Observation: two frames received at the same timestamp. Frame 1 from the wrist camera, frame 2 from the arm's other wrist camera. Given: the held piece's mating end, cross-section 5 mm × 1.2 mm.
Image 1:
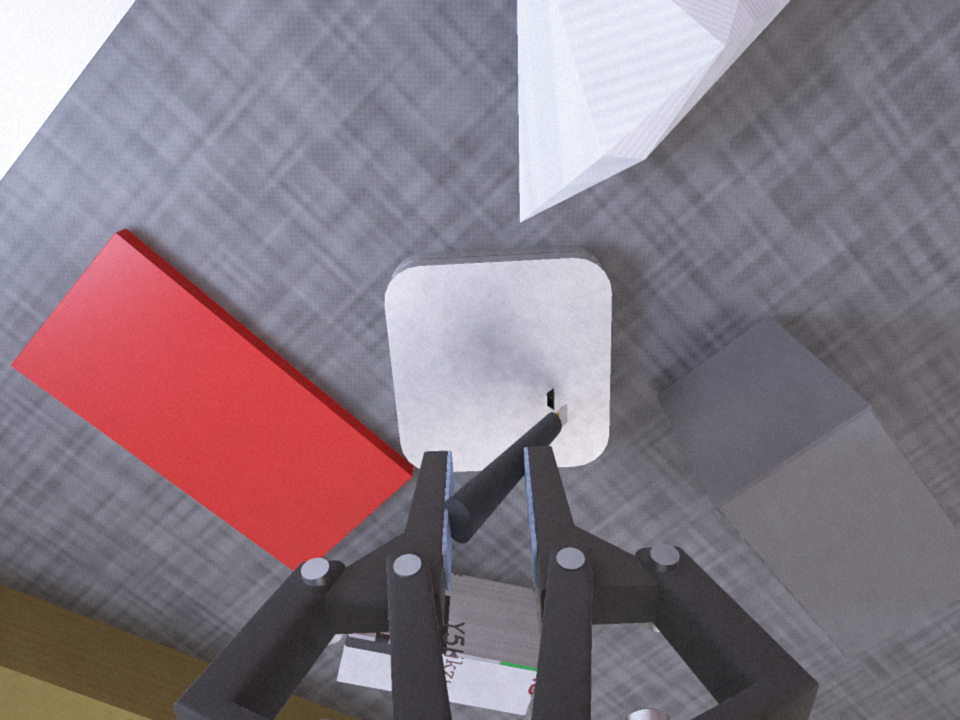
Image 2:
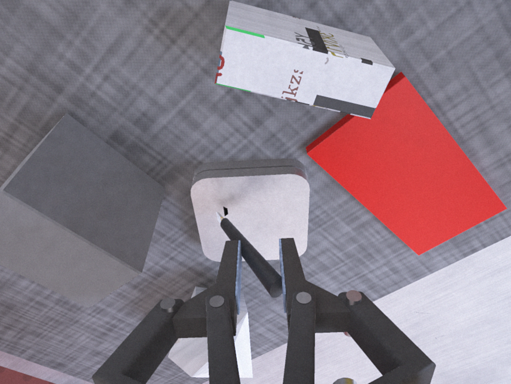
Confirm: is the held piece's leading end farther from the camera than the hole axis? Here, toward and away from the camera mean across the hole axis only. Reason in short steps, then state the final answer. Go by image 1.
Image 1: tip at [565, 412], hole at [550, 399]
Image 2: tip at [218, 215], hole at [225, 211]
Let g be the gap along the axis, d the offset away from image 1's camera, and s the offset to the right in image 1
s ≈ 2.7 mm
In image 1 it looks 3.6 mm out along the axis: 0.45 g + 0.89 d - 0.02 s = 3.6
In image 2 it looks 2.0 mm out along the axis: 0.68 g - 0.7 d + 0.25 s = 2.0
Solving: g = 4.1 mm, d = 2.1 mm
So: yes
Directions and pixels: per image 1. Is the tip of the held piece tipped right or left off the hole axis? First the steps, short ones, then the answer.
Tip at [565, 412]
30 mm back along its center line: [501, 476]
If it were straight, that would be at [581, 483]
The difference has a component of 77.4 px left
At about 5.06 px/mm, that's 77.4 / 5.06 = 15.3 mm
Its rear end leans asin(15.3 / 30) = 31° that way, so its tip points right
So: right
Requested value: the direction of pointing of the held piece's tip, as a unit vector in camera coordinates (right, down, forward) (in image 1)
[0.52, -0.37, 0.77]
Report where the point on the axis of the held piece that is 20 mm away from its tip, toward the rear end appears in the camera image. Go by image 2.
[240, 243]
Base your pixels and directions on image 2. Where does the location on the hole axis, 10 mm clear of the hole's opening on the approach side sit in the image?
[224, 227]
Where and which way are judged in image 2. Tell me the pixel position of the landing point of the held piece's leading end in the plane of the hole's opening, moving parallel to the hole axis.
[218, 209]
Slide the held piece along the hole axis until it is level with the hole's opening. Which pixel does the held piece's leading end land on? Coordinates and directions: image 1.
[563, 404]
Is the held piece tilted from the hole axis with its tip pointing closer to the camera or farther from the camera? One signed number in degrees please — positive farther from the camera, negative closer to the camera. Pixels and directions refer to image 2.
7
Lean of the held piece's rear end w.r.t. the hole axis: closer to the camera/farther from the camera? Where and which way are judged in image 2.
closer
